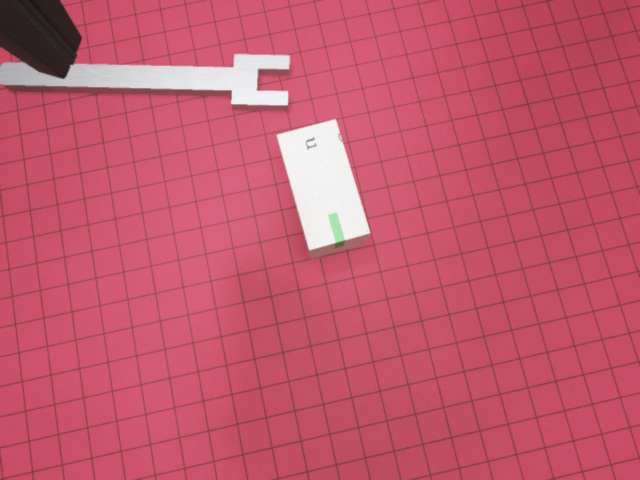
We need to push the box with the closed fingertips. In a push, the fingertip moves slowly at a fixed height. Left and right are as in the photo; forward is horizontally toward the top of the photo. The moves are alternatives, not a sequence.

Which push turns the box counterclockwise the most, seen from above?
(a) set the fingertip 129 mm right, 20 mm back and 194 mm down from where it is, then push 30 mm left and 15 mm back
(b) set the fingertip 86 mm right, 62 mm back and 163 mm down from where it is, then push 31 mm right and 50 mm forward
(b)

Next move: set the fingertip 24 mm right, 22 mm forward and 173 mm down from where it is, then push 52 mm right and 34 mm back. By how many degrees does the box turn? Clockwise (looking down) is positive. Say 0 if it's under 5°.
-12

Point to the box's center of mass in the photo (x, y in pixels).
[322, 192]

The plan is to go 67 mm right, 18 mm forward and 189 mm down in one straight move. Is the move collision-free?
No

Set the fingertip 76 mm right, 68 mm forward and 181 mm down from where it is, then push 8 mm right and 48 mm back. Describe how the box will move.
It slides along with almost no turn.

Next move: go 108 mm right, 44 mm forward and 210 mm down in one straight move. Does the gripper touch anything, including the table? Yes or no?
Yes
